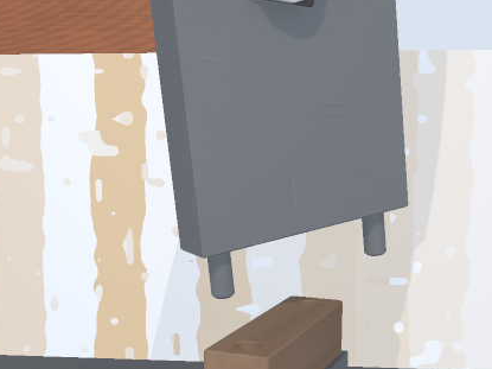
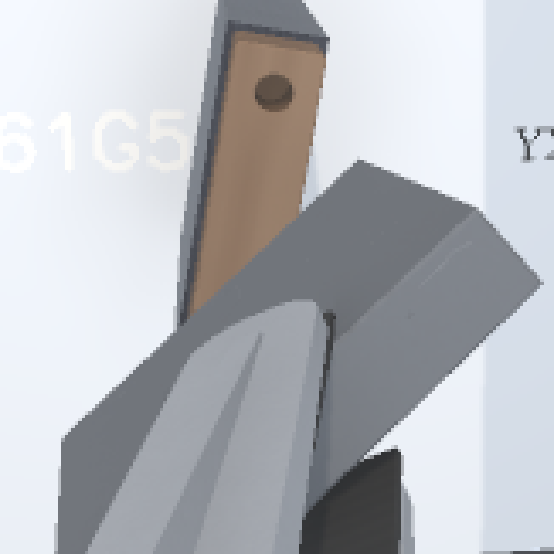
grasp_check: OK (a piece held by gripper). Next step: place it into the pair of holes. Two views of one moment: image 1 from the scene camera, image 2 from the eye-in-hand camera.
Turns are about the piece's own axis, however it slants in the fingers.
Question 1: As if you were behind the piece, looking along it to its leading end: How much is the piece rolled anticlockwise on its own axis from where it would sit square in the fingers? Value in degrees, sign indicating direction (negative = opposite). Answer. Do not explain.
17
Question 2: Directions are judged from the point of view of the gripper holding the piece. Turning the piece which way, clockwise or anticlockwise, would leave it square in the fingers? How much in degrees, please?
17° clockwise
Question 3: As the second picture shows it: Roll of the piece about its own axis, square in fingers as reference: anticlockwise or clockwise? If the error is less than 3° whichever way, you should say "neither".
Anticlockwise
